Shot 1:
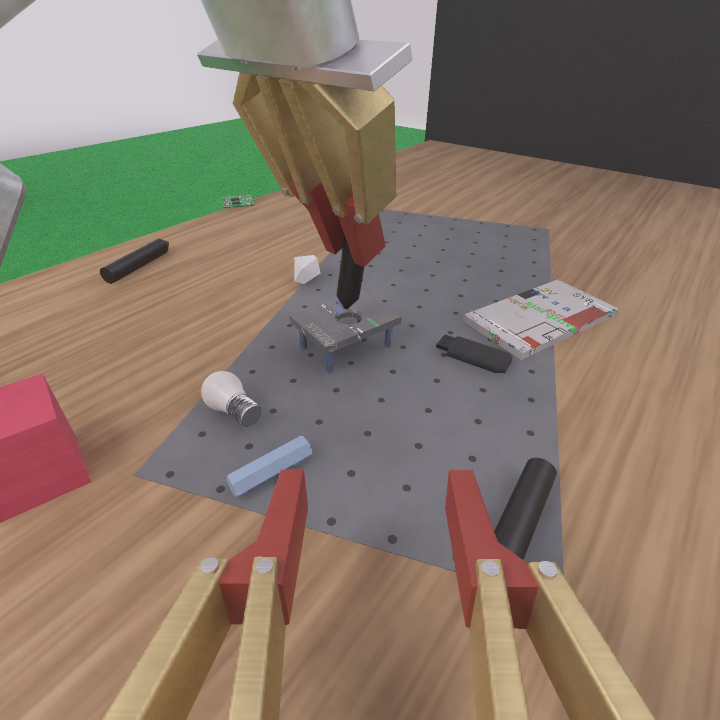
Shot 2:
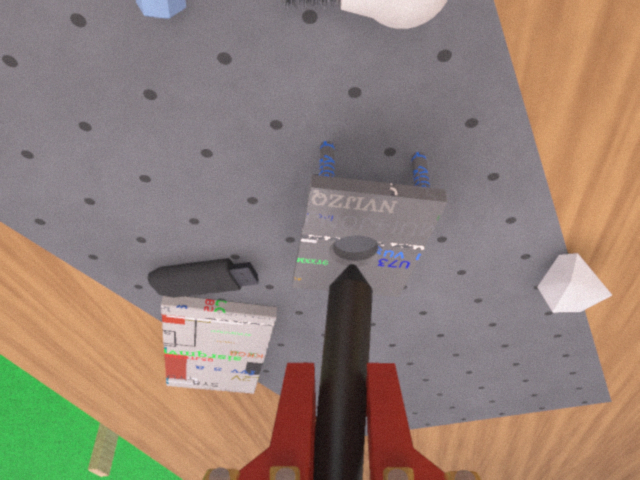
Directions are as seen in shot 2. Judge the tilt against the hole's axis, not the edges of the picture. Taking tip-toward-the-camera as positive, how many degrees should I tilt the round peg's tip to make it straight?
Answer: -6 degrees

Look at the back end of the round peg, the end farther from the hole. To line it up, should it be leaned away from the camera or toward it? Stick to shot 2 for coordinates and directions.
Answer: Toward it

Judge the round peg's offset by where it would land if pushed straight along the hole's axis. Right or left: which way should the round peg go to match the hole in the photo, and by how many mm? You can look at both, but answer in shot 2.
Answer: Right, 1 mm

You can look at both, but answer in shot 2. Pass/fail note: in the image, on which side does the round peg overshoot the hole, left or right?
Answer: Left

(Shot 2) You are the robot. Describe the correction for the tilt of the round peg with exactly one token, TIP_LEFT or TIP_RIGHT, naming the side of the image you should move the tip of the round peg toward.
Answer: TIP_LEFT

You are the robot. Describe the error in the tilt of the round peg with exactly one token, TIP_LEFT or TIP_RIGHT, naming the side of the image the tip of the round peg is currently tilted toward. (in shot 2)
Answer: TIP_RIGHT

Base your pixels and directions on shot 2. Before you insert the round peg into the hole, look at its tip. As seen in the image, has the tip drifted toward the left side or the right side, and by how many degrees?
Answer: The right side, 5 degrees

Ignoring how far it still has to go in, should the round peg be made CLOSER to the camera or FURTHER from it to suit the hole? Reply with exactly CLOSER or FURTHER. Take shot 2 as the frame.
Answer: FURTHER

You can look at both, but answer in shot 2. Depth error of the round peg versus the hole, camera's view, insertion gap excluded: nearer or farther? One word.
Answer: nearer

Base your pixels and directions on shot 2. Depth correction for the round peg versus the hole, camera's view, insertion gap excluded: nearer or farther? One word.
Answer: farther
